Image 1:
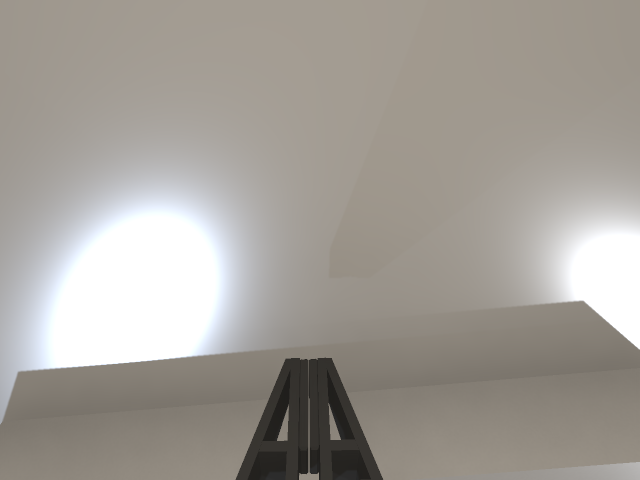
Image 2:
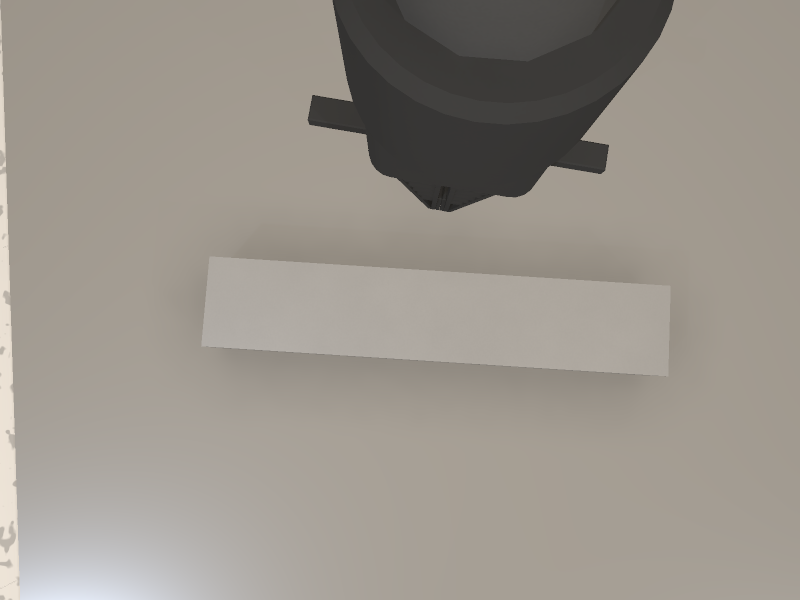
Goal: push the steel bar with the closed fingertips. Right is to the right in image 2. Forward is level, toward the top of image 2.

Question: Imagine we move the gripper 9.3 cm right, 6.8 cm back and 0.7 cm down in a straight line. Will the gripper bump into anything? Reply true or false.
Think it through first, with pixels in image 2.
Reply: Path of the gripper's tip: (440, 201) to (631, 340)
Height above the table: 2.0 cm to 1.3 cm
After 5.6 cm, a finger hits the steel bar at (555, 279).
Answer: true
